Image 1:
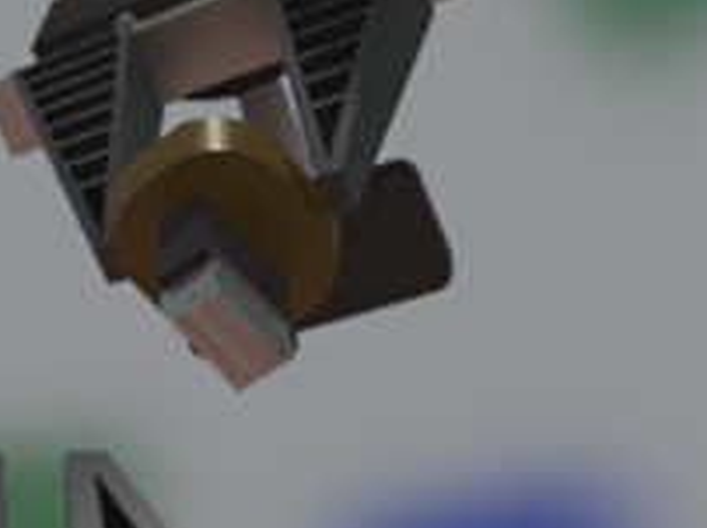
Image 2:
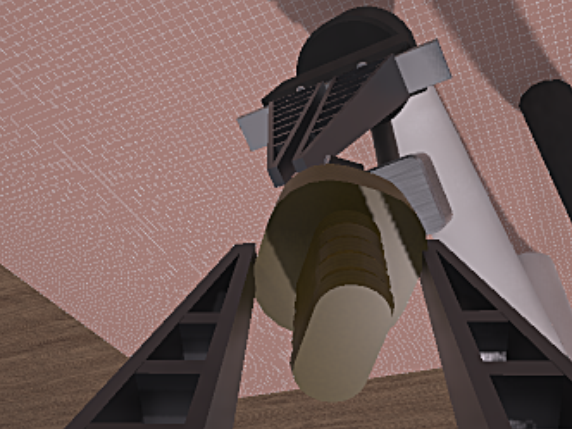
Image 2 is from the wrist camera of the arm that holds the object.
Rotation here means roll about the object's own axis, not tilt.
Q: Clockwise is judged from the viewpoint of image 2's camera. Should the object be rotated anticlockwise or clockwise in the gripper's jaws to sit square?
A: anticlockwise
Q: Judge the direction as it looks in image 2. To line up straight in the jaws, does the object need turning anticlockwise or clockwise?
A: anticlockwise
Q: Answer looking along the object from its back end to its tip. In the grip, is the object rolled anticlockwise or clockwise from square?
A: clockwise
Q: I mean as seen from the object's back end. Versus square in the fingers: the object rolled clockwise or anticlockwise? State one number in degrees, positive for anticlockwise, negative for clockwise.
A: -20
